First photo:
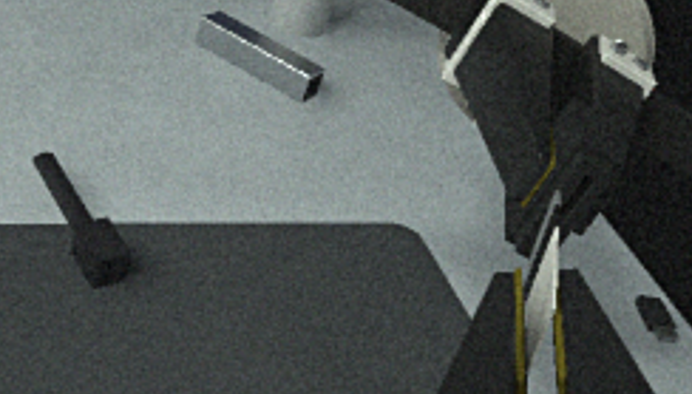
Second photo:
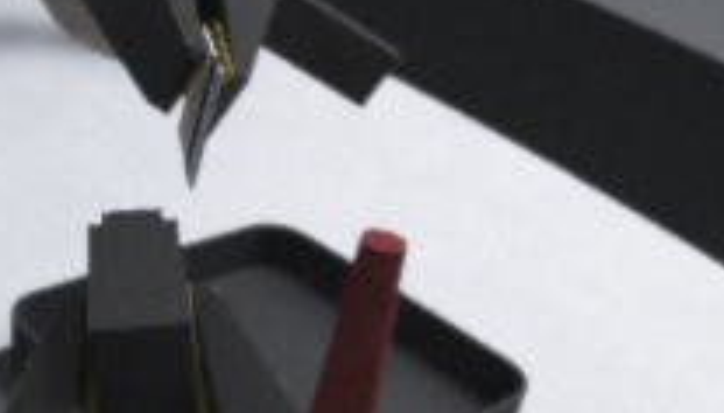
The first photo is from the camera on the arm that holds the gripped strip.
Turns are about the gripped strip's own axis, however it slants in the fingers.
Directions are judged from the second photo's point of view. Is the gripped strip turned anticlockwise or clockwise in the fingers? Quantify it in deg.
Anticlockwise, 19°
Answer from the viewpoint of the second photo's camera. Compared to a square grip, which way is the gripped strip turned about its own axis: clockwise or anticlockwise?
Anticlockwise
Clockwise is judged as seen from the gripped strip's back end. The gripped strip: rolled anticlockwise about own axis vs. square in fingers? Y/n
No
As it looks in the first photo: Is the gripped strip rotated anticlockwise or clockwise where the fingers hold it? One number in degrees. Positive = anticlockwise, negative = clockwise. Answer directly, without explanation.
-19
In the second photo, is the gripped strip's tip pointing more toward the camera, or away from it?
Toward
